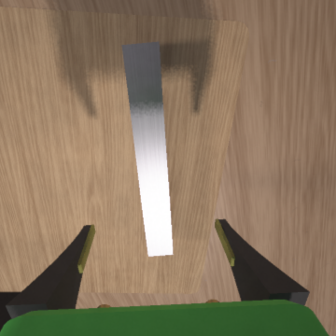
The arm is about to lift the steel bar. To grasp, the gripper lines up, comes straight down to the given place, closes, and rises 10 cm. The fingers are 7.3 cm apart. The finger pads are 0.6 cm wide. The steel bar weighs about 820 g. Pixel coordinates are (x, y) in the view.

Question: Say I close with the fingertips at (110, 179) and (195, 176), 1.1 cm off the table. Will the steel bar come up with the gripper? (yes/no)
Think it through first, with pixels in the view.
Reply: Way in: clear.
The fingers overlap it by 1.5 cm from their tips.
Width at the pads: 2.2 cm
Once gripped, the pads press on it head-on.
Weight: about 820 g
Center of mass: (152, 164), 1.4 cm horizontally from the middle of where it's gripped
The pads can hold that.
Answer: yes
